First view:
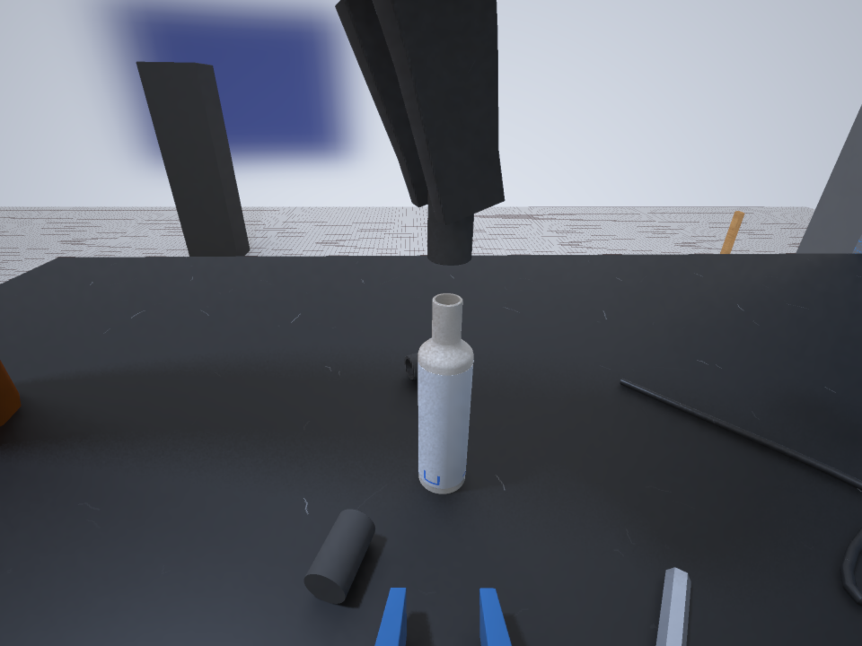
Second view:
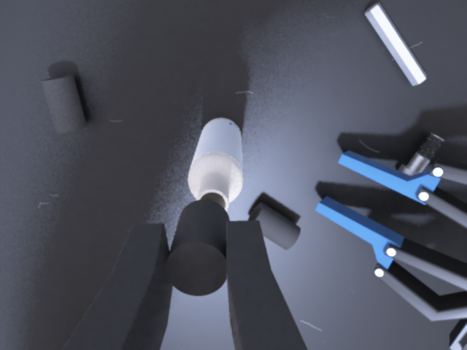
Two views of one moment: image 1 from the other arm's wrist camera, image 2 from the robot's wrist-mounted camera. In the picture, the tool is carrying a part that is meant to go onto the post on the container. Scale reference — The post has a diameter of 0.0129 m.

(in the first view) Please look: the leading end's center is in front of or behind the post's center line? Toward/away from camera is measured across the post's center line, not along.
behind
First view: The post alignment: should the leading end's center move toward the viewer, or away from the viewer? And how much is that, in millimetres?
toward, 2.0 mm
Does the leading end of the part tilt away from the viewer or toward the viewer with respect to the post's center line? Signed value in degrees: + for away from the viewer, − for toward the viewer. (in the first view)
0
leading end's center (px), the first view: (449, 257)
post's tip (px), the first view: (447, 299)
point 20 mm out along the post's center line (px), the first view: (449, 254)
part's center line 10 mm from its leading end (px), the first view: (450, 233)
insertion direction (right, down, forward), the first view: [-0.01, 0.88, 0.48]
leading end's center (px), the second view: (204, 222)
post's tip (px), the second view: (212, 204)
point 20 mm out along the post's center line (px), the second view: (209, 227)
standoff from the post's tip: 17.8 mm
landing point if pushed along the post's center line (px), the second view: (207, 202)
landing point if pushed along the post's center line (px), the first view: (448, 297)
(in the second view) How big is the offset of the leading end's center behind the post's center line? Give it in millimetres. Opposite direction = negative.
-0.6
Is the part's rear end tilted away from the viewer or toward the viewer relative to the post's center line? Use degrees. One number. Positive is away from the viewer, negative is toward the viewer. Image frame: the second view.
0
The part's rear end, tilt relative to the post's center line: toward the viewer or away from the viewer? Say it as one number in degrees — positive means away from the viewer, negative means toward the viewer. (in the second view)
0
